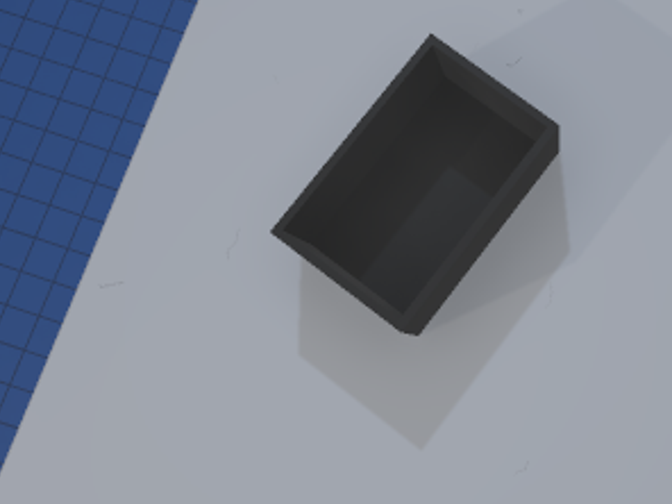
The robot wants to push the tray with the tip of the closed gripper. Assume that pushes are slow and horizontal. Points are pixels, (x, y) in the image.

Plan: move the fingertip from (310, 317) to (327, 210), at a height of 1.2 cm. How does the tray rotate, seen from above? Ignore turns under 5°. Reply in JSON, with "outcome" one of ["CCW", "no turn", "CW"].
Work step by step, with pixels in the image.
In the image, it goes mostly up.
The center of mass is at (426, 191).
The push's line passes left of the center of mass.
Pushing up, left of the center of mass, turns it clockwise.
Answer: {"outcome": "CW"}
